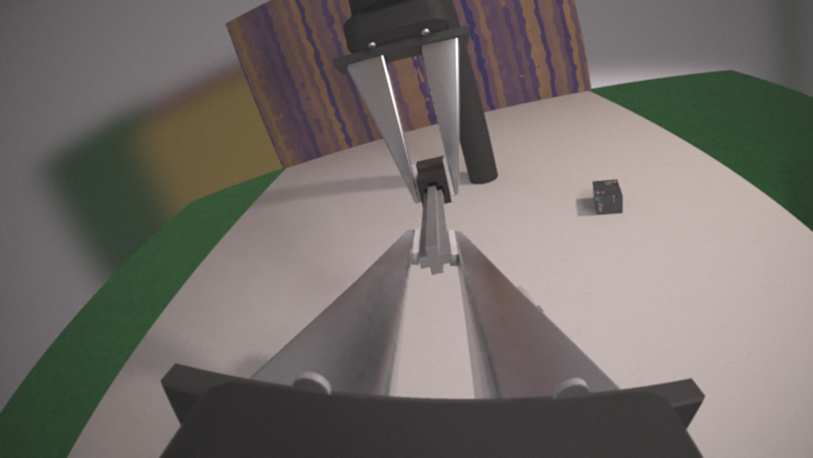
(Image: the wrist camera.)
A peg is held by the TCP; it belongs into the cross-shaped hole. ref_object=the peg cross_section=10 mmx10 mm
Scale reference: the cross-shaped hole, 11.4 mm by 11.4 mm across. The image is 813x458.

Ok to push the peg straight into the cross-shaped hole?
Yes. It's lined up and straight, so slide it straight in.
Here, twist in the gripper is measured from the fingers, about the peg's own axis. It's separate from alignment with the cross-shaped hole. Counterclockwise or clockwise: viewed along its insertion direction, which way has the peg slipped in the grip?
It has slipped counterclockwise in the grip.
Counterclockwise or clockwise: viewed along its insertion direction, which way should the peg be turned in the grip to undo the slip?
It should be turned clockwise in the grip.
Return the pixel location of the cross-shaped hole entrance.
(434, 191)
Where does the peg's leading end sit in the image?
(433, 194)
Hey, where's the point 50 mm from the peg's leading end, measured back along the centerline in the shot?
(434, 222)
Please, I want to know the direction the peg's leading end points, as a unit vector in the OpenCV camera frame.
[0.07, -0.33, 0.94]
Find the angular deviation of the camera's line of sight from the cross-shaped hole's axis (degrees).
13 degrees
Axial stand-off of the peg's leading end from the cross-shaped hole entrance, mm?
Unclear when looking along the axis: probably 0 to 14 mm. A side view would help.
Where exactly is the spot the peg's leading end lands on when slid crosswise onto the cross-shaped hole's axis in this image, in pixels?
(434, 194)
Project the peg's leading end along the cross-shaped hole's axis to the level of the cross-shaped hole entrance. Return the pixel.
(433, 192)
